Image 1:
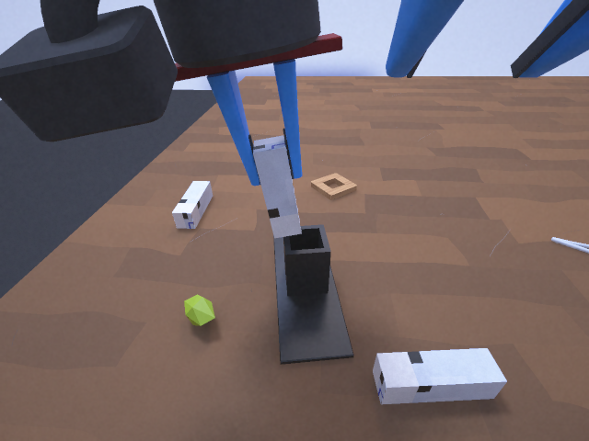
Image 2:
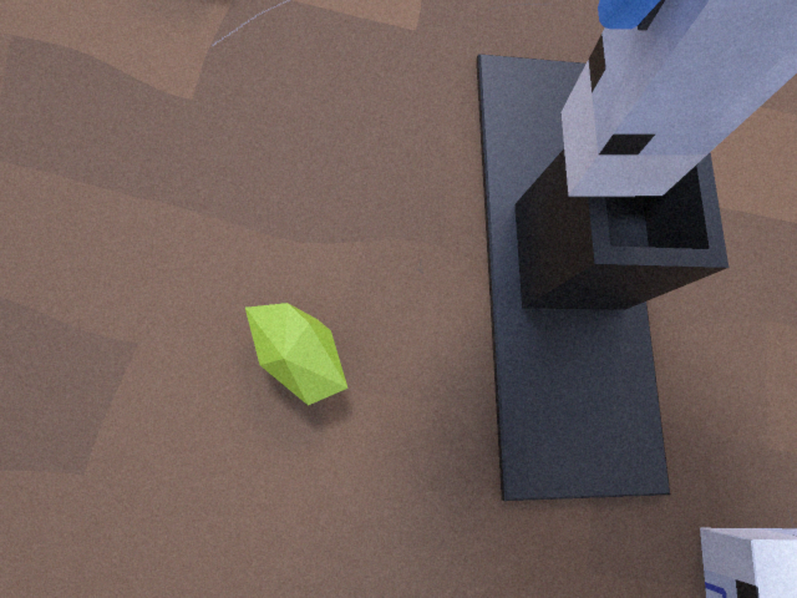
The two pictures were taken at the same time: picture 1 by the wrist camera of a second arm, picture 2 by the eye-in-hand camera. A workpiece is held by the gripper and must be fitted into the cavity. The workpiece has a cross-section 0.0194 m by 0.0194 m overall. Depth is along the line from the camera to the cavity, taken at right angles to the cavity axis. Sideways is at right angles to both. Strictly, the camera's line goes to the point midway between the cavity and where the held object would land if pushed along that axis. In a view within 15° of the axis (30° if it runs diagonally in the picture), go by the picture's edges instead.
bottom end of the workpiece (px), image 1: (287, 228)
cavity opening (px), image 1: (305, 238)
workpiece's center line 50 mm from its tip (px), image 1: (273, 166)
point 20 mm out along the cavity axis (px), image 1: (305, 216)
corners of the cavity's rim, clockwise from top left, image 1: (288, 230), (319, 227), (324, 248), (290, 250)
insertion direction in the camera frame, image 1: [0.02, 0.81, 0.59]
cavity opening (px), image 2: (654, 197)
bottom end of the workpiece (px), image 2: (610, 153)
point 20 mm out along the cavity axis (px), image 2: (716, 154)
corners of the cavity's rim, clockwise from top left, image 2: (599, 146), (694, 152), (709, 249), (610, 246)
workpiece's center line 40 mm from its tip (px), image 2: (714, 16)
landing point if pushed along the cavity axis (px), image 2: (597, 165)
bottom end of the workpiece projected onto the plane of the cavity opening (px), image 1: (287, 233)
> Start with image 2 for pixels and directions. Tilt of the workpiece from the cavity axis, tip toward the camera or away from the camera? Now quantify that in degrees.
away, 6°
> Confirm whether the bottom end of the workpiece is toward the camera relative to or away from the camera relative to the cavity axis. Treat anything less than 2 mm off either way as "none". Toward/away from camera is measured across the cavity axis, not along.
toward
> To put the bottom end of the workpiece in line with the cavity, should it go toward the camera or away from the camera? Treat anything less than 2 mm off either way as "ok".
away
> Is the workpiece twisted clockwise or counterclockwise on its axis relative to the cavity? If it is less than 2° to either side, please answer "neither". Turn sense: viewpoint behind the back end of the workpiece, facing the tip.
neither
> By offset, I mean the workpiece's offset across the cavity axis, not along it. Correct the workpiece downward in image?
Yes
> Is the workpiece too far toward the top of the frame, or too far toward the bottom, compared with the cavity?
Too far toward the top
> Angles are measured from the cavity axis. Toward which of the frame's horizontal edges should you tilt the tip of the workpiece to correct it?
Toward the top edge
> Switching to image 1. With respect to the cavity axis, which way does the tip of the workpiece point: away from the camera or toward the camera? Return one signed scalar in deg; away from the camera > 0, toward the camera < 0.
0
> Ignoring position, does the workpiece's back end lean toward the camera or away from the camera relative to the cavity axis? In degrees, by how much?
0°
